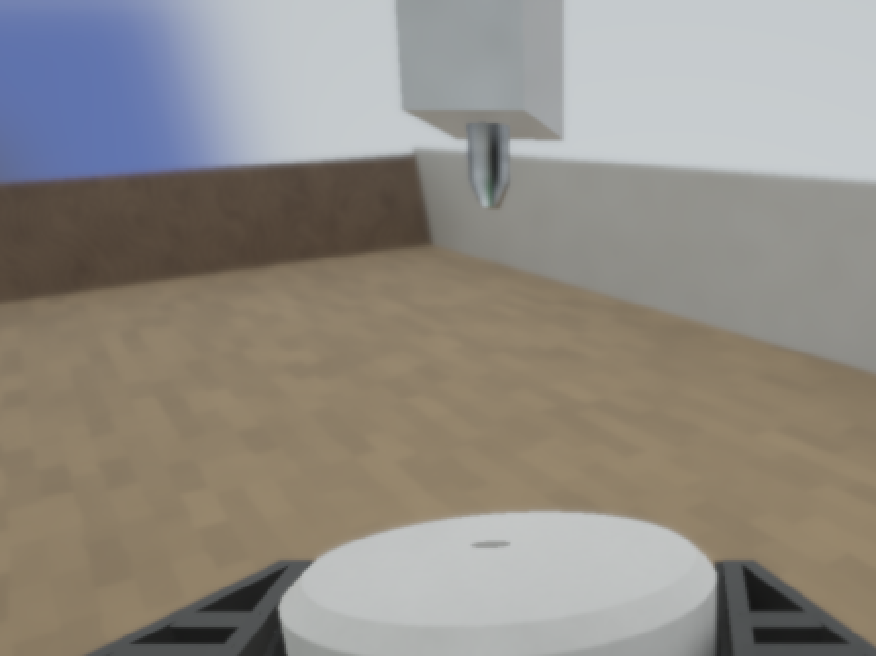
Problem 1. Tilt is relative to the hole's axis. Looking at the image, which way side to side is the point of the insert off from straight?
Left

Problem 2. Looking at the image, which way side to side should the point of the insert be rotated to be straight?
Right

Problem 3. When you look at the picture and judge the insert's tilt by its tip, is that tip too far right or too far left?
The tip is too far left.

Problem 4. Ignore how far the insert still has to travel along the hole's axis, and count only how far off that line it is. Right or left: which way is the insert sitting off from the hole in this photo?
right

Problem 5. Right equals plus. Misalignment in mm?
3 mm
